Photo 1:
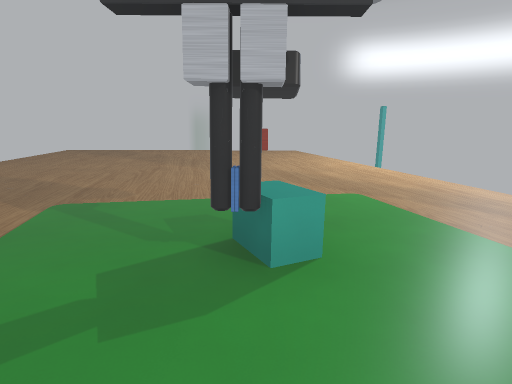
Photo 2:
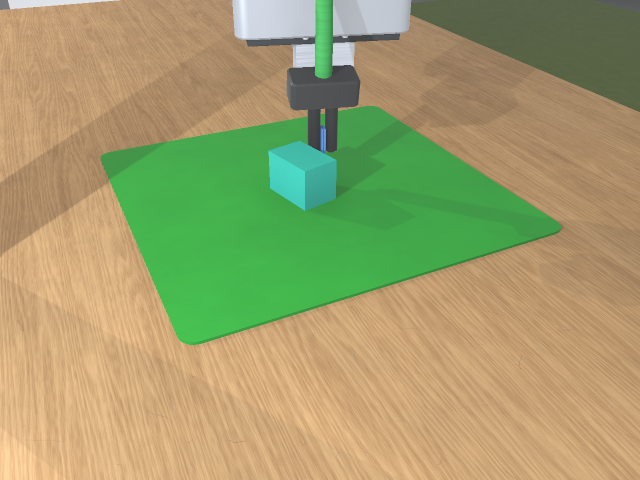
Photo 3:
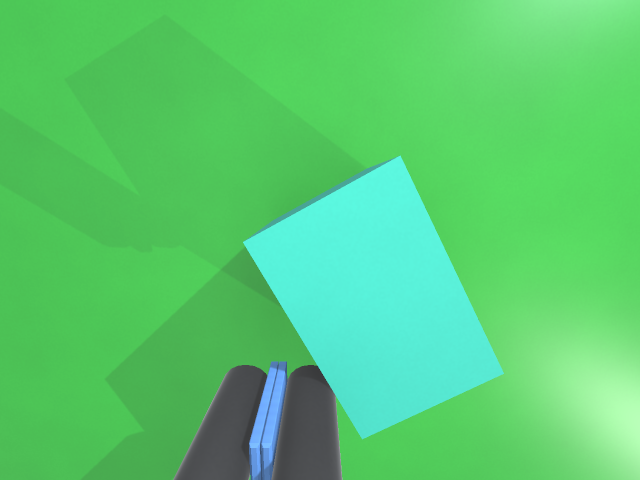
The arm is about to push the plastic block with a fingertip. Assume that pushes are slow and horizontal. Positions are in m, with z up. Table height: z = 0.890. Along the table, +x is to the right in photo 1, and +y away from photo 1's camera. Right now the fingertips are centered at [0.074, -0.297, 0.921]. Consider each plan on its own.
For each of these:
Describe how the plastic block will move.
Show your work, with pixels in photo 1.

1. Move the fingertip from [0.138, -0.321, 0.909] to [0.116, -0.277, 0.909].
Center of mass: [274, 218]
Path: [360, 246] to [303, 220]
Looking along the push, its line passes 0.015 m right of the center of mass.
Pushing on the right turns it counterclockwise.
Answer: It slides, and turns counterclockwise by about 15° (seen from above).

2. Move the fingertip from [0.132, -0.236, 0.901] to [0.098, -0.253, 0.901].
Center of mass: [274, 218]
Path: [315, 216] to [273, 222]
Looking along the push, its line passes 0.018 m right of the center of mass.
Pushing on the right turns it counterclockwise.
Answer: It slides, and turns counterclockwise by about 25° (seen from above).
